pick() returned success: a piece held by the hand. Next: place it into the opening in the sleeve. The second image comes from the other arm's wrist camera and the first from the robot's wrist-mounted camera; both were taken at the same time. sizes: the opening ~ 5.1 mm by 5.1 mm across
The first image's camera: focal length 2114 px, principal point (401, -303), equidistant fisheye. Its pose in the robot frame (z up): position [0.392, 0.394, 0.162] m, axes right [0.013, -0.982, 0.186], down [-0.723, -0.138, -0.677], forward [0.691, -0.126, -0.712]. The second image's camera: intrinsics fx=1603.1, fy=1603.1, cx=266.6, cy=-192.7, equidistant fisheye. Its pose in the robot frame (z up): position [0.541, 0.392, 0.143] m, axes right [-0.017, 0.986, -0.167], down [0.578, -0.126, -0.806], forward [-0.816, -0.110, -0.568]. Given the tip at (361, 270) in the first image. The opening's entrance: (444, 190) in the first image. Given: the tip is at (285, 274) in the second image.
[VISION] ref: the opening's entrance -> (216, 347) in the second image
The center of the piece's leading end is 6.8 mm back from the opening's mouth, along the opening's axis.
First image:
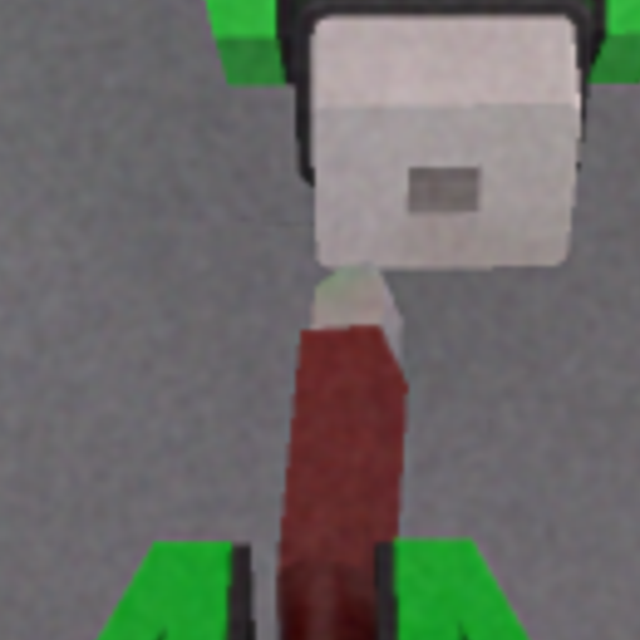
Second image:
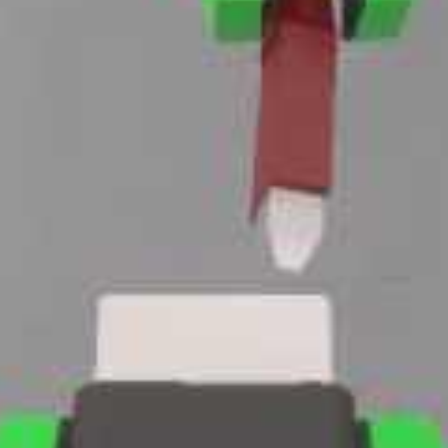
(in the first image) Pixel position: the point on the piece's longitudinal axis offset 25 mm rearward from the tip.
(335, 608)
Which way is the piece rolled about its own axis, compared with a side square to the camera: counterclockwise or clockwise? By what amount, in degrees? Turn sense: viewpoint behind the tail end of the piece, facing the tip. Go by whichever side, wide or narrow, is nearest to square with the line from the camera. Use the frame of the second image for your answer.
Hard to tell from this view: somewhere between 2° counterclockwise and 33° counterclockwise. A closer look or another angle would help.
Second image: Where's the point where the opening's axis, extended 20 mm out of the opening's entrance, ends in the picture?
(218, 144)
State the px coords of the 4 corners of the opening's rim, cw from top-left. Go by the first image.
(407, 166), (483, 166), (480, 212), (407, 213)
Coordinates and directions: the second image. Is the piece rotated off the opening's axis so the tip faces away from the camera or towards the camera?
towards
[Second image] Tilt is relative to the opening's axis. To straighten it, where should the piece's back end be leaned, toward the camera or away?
It should be leaned toward the camera.
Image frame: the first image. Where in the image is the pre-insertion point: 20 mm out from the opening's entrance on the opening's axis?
(454, 436)
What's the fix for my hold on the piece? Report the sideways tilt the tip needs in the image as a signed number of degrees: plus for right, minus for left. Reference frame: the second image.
4°
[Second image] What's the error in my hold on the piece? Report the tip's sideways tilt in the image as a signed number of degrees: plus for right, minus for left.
-4°
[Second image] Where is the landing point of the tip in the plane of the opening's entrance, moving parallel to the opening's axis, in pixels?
(286, 347)
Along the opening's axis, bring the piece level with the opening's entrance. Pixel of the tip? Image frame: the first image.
(361, 191)
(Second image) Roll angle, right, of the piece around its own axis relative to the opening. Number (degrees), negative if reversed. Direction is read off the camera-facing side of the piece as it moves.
14
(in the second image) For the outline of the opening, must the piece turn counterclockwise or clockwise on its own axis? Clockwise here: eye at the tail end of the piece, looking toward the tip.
clockwise
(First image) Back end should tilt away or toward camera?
toward
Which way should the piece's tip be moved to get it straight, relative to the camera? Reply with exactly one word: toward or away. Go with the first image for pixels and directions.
away
